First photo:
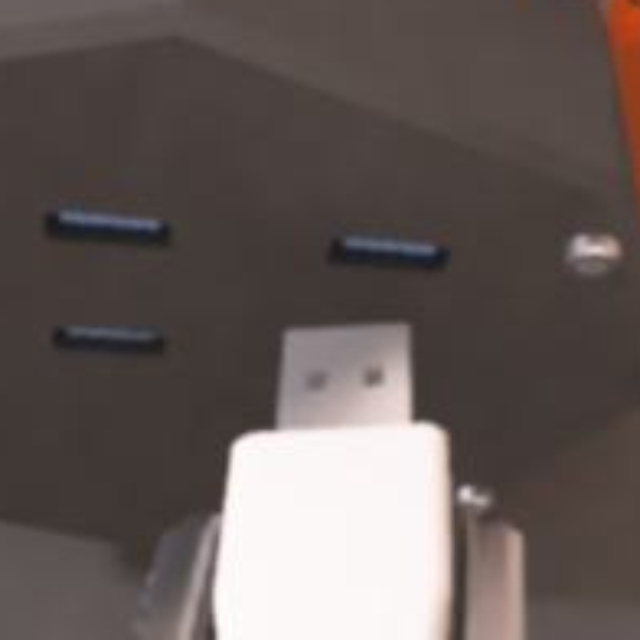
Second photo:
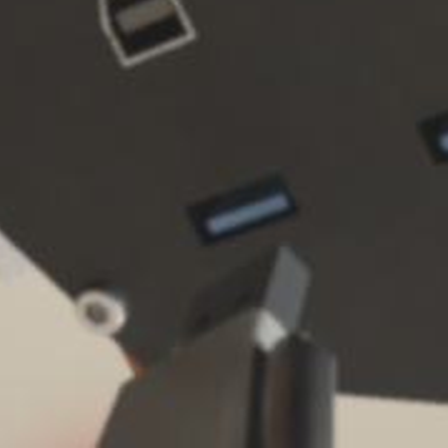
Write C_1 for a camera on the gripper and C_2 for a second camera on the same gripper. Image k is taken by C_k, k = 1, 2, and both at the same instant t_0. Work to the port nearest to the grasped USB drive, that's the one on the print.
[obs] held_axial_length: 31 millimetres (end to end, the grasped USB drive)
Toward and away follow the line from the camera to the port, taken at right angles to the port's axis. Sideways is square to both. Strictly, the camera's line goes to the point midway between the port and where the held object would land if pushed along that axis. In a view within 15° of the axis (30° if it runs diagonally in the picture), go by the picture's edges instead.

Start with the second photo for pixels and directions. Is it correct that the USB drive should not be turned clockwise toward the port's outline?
No
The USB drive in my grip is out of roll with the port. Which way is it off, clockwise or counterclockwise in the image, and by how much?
Counterclockwise, by 11.9°.
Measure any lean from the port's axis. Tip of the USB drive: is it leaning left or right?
Left.
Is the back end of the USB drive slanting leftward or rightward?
It slants rightward.
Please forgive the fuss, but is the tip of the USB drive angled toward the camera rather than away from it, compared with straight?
Yes
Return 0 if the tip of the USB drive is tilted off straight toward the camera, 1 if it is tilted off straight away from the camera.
0
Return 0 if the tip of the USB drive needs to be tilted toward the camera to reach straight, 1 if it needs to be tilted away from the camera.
1
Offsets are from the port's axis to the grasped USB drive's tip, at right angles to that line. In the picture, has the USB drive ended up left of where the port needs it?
No
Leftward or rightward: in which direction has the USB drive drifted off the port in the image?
Rightward
